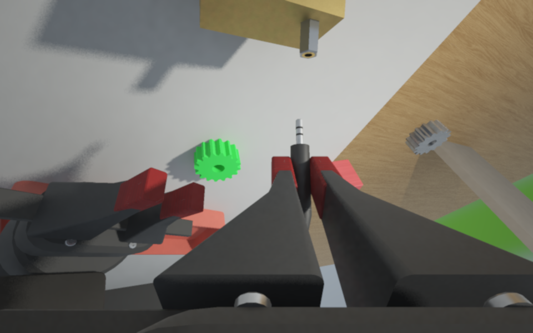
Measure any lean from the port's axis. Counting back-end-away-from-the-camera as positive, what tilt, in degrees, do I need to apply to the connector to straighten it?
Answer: 17 degrees
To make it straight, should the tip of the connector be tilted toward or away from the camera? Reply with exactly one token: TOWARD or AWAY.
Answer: TOWARD
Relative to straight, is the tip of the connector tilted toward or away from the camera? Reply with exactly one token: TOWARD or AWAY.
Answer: AWAY
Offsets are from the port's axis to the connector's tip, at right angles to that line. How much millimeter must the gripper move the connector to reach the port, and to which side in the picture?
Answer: 3 mm to the right
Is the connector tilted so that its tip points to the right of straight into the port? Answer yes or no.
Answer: no
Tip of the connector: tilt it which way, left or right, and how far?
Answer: 4° to the right
